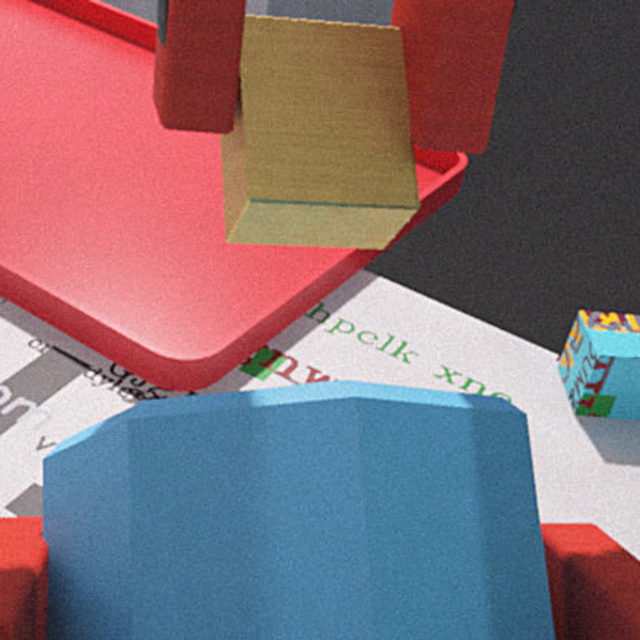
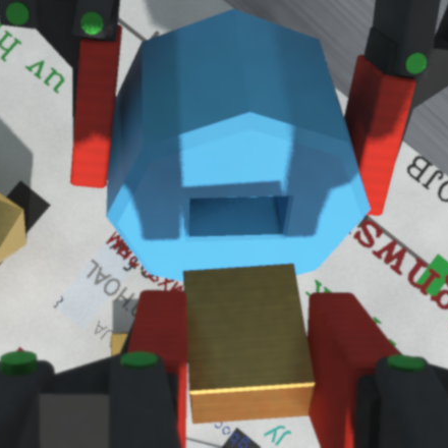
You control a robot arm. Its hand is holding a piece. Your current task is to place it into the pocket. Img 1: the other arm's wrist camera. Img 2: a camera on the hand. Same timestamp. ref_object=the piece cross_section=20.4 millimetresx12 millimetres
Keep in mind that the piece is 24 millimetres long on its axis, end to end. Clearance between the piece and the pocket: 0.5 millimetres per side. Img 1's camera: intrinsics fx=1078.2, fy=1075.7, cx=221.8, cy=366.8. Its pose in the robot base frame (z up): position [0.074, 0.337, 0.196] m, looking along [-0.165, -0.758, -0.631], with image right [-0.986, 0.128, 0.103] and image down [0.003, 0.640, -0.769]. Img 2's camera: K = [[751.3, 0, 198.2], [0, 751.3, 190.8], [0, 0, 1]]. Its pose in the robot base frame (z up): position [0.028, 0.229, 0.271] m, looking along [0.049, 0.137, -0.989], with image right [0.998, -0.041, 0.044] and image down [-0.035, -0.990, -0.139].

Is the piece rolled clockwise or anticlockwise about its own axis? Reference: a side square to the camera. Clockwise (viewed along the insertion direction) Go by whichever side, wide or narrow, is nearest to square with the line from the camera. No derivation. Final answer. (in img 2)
Clockwise
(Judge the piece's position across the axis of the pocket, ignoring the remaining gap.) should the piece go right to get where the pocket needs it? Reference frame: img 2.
yes
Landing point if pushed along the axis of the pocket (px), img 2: [227, 193]
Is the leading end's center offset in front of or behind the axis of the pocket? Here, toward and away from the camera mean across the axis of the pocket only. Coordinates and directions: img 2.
In front
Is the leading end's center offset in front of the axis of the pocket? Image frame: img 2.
Yes
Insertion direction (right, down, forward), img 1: [0.05, 0.96, -0.26]
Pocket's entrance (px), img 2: [238, 219]
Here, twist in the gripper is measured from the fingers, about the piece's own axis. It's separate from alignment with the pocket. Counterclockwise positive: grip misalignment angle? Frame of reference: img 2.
+4°
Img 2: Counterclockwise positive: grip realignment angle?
-4°
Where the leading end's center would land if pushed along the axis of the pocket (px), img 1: [334, 419]
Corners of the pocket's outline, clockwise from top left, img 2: [189, 200], [289, 198], [283, 236], [188, 239]
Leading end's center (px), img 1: [320, 227]
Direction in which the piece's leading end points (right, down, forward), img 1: [0.05, 0.96, -0.29]
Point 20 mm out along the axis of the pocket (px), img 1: [285, 277]
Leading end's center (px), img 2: [238, 284]
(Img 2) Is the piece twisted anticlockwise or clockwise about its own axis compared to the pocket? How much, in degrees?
4° anticlockwise
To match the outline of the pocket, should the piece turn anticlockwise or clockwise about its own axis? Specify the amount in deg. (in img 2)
4° clockwise
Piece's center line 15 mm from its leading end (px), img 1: [311, 114]
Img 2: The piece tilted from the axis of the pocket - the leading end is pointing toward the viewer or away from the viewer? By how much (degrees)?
2° toward
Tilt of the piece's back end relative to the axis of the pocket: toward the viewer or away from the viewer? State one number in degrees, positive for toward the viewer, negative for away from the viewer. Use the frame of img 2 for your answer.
-2
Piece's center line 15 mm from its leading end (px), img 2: [246, 355]
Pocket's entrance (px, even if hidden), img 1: [295, 434]
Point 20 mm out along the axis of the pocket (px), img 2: [247, 295]
